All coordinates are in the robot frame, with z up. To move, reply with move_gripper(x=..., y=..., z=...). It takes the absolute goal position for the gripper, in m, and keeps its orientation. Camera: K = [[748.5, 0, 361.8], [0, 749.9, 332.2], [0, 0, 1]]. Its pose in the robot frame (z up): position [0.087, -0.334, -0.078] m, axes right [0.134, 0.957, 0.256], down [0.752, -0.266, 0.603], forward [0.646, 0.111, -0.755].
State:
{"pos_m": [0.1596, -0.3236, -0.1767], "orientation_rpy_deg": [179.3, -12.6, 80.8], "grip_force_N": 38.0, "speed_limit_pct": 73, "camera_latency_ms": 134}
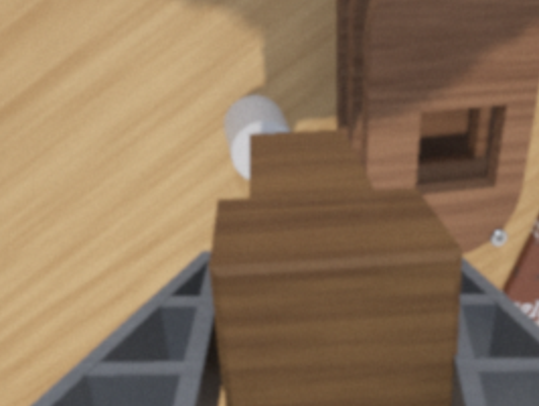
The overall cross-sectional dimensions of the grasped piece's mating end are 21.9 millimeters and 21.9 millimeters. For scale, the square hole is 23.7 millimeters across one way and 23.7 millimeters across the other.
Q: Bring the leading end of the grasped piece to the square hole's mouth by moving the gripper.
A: move_gripper(x=0.1688, y=-0.2790, z=-0.1861)
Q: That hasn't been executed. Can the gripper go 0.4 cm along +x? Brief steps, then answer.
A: Now at [0.1596, -0.3236, -0.1767]
Move by [0.0040, 0.0000, 0.0000]
x: 0.1596 + 0.0040 = 0.1636
y: -0.3236 + 0.0000 = -0.3236
z: -0.1767 + 0.0000 = -0.1767
Answer: move_gripper(x=0.1636, y=-0.3236, z=-0.1767)
